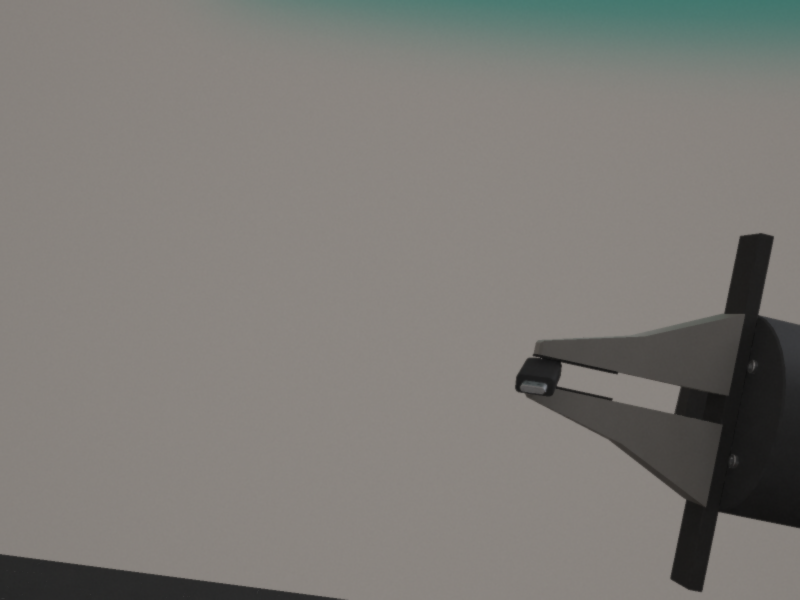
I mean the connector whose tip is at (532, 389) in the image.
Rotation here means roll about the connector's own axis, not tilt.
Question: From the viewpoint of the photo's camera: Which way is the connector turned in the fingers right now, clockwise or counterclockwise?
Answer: counterclockwise
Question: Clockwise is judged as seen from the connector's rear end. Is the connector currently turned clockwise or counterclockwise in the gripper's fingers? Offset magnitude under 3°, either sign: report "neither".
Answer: clockwise
